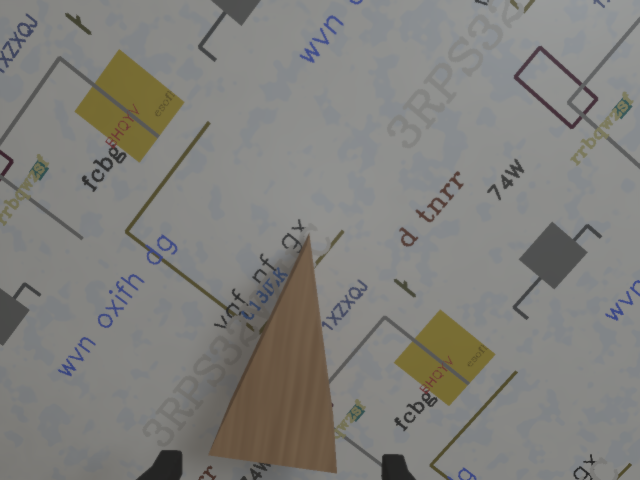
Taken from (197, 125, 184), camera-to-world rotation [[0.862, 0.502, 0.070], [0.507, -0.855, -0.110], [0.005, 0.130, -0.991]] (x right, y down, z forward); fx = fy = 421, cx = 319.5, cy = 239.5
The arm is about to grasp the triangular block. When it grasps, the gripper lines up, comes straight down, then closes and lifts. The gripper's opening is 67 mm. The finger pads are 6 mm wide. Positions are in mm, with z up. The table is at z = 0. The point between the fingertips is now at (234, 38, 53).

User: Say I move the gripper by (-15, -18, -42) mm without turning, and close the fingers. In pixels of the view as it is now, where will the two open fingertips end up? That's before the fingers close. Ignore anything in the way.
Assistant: (163, 415) and (316, 418)

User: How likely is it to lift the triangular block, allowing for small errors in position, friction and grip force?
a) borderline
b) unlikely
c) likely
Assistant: b

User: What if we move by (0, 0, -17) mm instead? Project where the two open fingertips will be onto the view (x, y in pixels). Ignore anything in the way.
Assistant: (197, 432) and (374, 435)
